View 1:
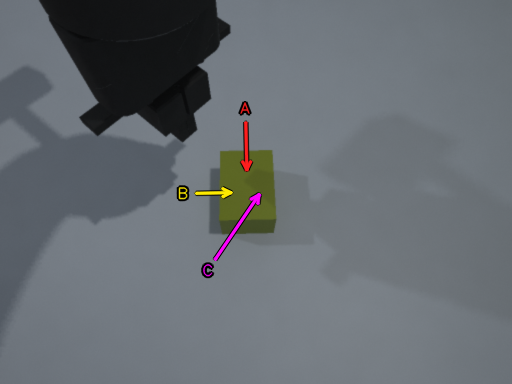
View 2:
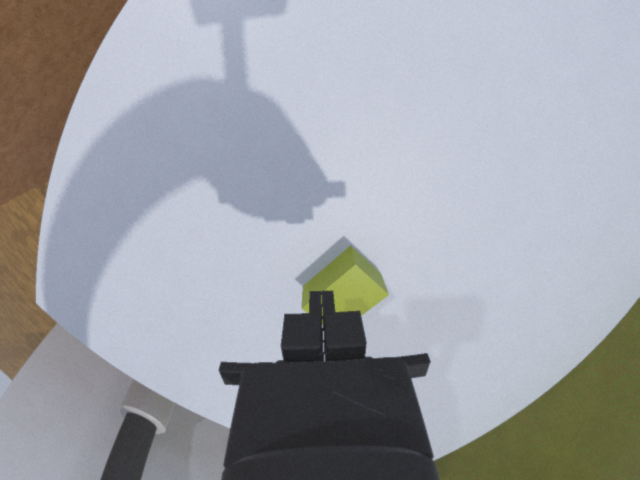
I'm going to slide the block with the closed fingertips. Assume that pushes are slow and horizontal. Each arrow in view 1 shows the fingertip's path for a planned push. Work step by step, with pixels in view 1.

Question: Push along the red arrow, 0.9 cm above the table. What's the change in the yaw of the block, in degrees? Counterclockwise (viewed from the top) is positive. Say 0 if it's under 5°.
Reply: Center of mass: [247, 192]
Path: [245, 122] to [246, 169]
The line of the push goes through the center of mass.
That leaves almost no lever to turn it.
Answer: 0
